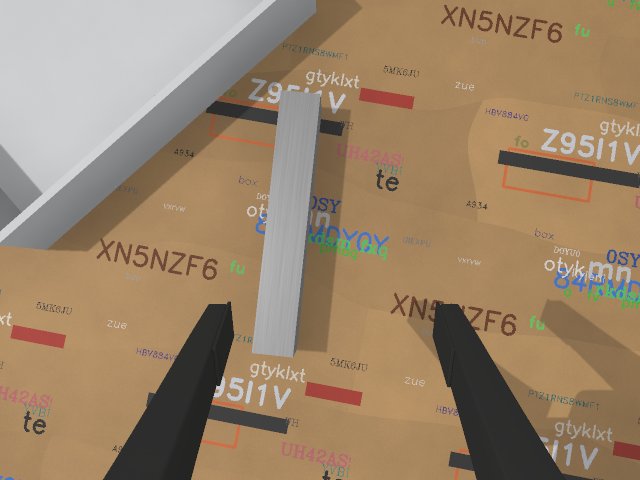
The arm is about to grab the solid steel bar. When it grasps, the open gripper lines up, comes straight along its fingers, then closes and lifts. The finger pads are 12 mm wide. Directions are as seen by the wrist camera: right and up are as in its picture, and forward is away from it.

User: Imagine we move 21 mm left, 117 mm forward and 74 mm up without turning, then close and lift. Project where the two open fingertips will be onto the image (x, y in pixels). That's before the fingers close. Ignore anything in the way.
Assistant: (229, 144) and (343, 143)

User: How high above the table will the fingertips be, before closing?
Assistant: 10 mm

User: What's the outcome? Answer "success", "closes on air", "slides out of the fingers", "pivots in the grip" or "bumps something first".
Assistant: success
